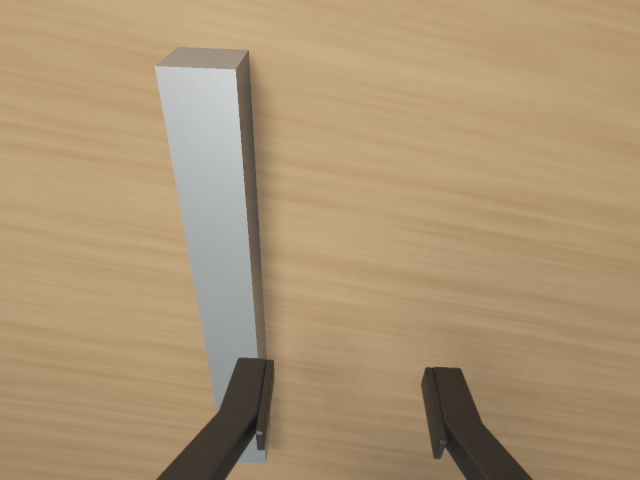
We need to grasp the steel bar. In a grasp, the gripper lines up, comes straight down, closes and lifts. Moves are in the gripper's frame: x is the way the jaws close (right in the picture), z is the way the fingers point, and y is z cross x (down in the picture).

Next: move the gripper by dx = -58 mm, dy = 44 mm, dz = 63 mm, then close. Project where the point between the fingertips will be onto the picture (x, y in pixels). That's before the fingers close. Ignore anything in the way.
(225, 318)

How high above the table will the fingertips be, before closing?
18 mm

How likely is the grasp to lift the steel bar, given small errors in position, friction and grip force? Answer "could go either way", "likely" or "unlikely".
likely
